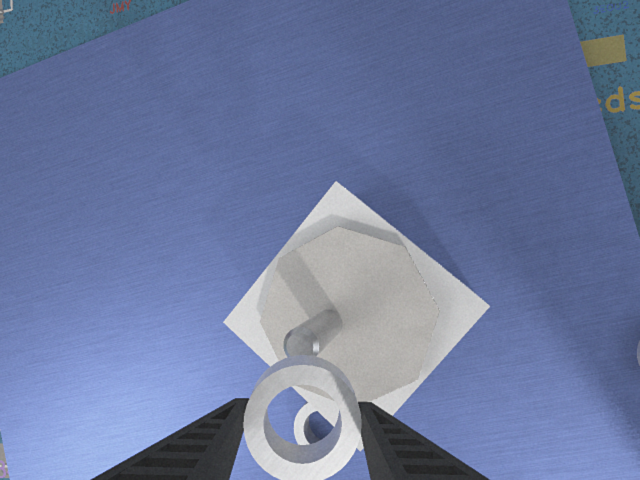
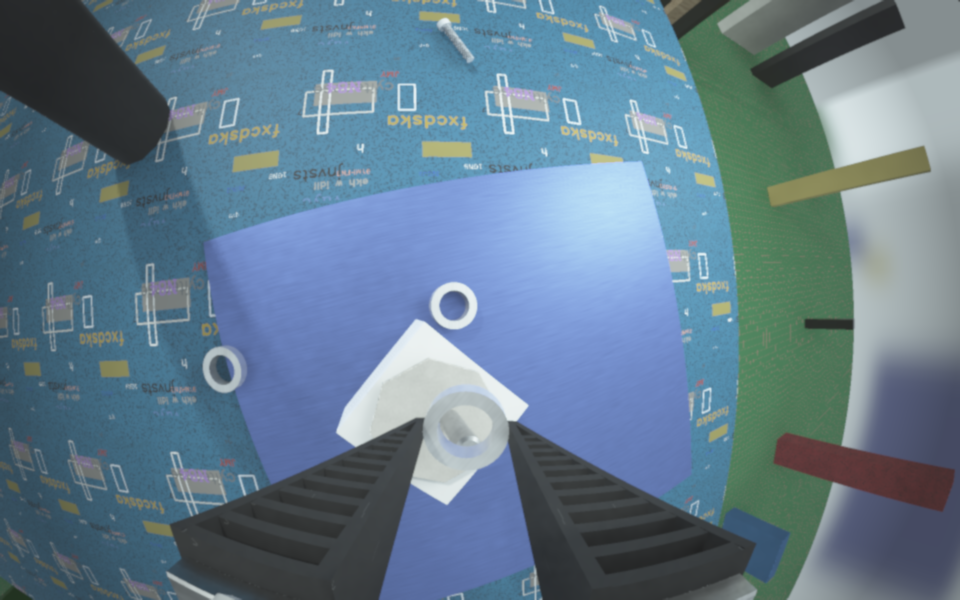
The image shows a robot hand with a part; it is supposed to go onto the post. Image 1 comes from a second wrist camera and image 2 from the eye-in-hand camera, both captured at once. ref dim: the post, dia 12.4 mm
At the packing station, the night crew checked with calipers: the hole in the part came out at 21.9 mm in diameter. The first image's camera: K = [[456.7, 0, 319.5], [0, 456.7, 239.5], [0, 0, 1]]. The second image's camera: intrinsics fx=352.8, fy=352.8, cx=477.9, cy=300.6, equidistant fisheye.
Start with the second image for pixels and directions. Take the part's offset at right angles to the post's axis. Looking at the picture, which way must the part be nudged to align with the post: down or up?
Down

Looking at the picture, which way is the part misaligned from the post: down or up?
Up

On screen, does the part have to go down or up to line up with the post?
Down

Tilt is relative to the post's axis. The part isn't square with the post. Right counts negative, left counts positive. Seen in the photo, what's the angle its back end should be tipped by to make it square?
-14.1°

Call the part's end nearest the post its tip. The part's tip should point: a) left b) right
a

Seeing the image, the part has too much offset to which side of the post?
The left
